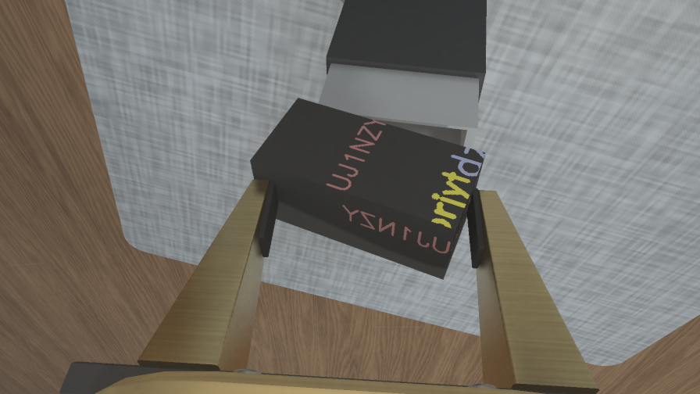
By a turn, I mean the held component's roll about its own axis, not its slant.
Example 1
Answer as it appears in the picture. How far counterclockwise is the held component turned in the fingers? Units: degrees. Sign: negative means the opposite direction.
0

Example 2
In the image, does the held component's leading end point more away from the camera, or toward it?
Away

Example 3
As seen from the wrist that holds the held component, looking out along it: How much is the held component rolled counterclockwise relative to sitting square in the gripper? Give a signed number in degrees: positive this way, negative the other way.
0
